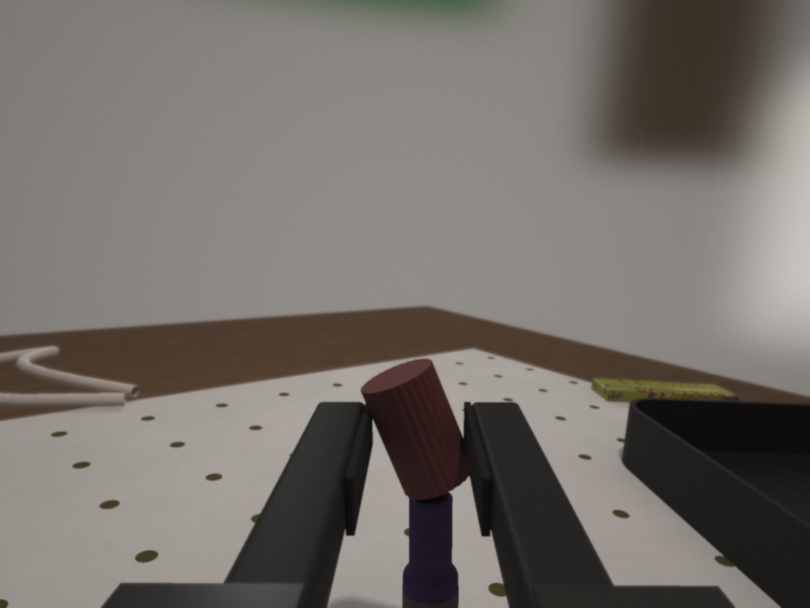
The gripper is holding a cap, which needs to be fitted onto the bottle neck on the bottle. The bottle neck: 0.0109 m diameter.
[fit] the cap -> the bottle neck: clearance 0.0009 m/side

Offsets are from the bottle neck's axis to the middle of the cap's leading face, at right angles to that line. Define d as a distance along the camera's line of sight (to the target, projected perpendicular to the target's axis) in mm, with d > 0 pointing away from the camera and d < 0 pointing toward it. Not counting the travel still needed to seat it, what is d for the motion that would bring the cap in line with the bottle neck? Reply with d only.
4.8

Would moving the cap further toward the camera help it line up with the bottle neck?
No

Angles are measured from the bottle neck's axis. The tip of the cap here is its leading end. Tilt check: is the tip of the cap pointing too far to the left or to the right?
right

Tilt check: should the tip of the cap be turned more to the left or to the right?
left

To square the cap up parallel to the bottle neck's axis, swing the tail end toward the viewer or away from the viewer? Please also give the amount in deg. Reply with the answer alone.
3° away

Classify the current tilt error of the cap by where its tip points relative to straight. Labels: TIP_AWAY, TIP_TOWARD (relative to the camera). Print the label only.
TIP_AWAY

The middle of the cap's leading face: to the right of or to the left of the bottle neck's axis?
Right
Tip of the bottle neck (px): (430, 496)
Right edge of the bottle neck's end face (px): (452, 496)
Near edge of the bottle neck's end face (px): (430, 506)
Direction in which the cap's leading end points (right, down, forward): [0.37, 0.92, 0.14]
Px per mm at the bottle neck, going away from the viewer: 1.9
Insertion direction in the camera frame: [0.00, 0.99, 0.12]
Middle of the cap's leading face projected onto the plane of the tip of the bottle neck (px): (438, 505)
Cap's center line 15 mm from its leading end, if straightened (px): (439, 416)
